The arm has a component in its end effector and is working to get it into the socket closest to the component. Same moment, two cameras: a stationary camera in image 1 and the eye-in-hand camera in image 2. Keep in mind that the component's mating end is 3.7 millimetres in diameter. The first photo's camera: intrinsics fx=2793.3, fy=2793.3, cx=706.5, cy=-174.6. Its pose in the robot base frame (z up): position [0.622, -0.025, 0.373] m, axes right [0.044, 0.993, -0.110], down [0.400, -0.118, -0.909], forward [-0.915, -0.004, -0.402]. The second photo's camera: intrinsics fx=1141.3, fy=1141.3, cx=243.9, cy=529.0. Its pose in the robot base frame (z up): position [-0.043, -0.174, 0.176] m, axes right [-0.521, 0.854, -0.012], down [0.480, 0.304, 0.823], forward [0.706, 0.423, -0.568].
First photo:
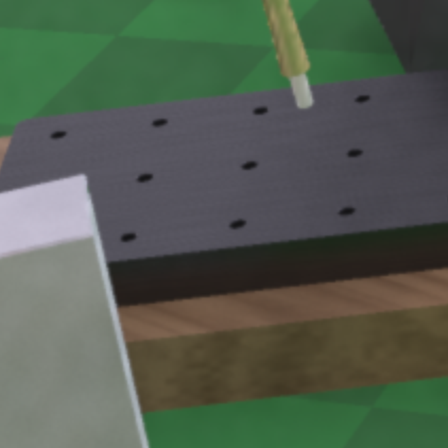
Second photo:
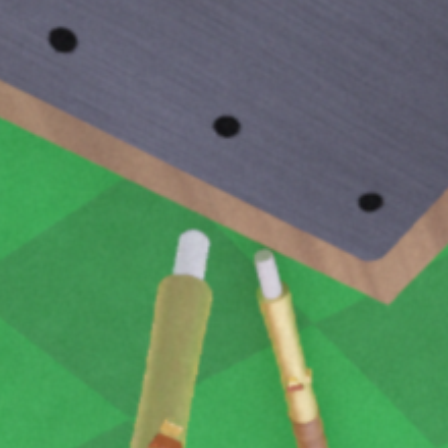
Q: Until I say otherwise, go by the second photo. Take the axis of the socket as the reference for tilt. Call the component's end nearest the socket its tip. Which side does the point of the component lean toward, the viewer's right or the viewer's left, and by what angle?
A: The viewer's right, 5°
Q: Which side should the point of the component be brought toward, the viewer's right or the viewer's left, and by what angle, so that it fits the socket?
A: The viewer's left, 5°
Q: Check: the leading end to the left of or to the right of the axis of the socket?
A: left
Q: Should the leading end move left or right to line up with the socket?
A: right
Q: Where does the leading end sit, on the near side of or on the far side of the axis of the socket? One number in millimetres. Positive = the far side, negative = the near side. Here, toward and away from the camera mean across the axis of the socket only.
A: -3.7
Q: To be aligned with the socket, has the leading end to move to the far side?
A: yes
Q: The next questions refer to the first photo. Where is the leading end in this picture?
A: (305, 104)
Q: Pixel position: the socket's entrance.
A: (346, 211)
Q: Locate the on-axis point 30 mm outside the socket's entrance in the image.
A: (325, 101)
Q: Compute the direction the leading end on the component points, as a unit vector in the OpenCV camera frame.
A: [0.18, 0.88, 0.44]
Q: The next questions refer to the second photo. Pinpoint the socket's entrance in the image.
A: (226, 127)
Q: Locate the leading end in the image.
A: (194, 241)
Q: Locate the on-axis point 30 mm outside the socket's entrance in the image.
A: (221, 269)
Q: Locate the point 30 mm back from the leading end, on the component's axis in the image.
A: (162, 418)
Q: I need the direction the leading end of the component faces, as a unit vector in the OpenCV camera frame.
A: [0.10, -0.82, 0.57]
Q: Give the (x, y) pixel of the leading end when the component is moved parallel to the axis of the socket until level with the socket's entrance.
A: (201, 103)
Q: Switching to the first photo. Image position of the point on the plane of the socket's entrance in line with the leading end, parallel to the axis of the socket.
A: (325, 210)
